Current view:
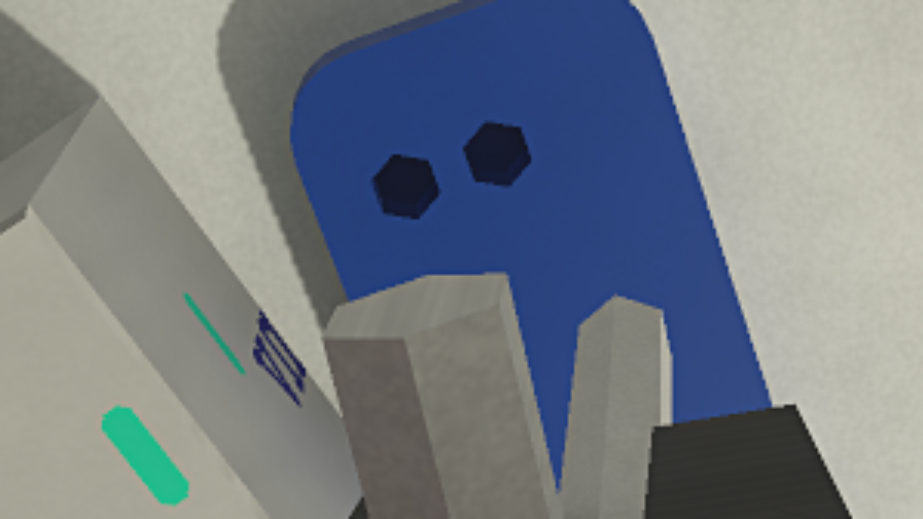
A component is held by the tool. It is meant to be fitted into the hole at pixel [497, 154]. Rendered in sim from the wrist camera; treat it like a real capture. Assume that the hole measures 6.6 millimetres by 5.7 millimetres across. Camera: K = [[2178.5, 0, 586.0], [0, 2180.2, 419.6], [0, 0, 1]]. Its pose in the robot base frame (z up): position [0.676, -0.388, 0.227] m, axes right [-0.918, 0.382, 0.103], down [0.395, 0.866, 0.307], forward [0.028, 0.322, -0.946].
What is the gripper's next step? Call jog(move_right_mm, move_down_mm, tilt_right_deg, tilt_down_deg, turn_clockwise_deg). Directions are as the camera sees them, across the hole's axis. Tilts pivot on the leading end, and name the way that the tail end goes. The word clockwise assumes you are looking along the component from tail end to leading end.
jog(-2.8, 3.4, 8, -2, -7)
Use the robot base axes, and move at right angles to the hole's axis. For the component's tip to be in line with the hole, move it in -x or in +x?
+x
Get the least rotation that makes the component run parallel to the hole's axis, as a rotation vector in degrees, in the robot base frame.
[-1, -8, 0]
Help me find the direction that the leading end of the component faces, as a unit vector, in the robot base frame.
[-0.14, 0.01, -0.99]
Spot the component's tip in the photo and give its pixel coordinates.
[625, 338]
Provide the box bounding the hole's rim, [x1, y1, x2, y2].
[464, 121, 530, 186]
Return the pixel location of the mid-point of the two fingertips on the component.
[610, 482]
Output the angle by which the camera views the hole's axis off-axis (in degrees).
11.5
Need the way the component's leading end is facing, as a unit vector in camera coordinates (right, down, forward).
[0.03, -0.35, 0.94]
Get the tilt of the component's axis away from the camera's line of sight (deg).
18.2
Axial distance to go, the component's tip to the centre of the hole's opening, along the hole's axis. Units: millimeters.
Can't tell exactly from nearly end-on: roughly 59 to 80 mm. A look from the side would help.
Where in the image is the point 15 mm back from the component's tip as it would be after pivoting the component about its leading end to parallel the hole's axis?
[659, 415]
